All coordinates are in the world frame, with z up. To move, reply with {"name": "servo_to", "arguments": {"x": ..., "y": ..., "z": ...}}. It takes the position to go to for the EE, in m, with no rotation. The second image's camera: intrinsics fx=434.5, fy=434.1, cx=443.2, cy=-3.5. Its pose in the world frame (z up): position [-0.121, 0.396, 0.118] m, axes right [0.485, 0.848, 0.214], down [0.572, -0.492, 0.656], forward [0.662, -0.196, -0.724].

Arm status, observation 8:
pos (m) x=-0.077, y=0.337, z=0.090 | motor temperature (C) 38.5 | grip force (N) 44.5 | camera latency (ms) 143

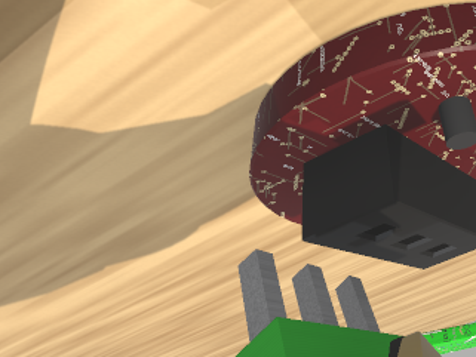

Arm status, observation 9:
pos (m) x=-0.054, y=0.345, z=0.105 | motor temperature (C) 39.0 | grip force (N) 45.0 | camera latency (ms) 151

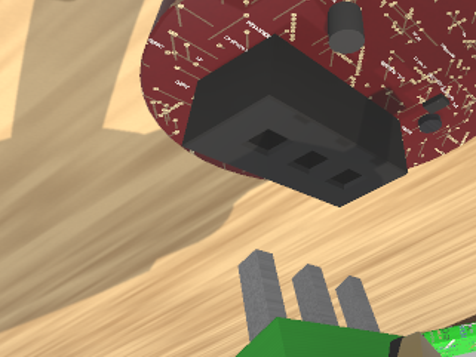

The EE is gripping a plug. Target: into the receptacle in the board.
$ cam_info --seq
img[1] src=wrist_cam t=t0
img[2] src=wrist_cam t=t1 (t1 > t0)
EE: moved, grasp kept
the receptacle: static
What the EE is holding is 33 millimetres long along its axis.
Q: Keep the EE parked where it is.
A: {"name": "servo_to", "arguments": {"x": -0.054, "y": 0.345, "z": 0.105}}

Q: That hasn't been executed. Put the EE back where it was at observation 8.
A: {"name": "servo_to", "arguments": {"x": -0.077, "y": 0.337, "z": 0.090}}

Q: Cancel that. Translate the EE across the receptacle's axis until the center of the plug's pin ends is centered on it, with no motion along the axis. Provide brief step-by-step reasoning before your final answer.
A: Now at x=-0.054, y=0.345, z=0.105
Move by x=0.001, y=0.000, z=0.000
x: -0.054 + 0.001 = -0.053
y: 0.345 + 0.000 = 0.345
z: 0.105 + 0.000 = 0.105
=> {"name": "servo_to", "arguments": {"x": -0.053, "y": 0.345, "z": 0.105}}
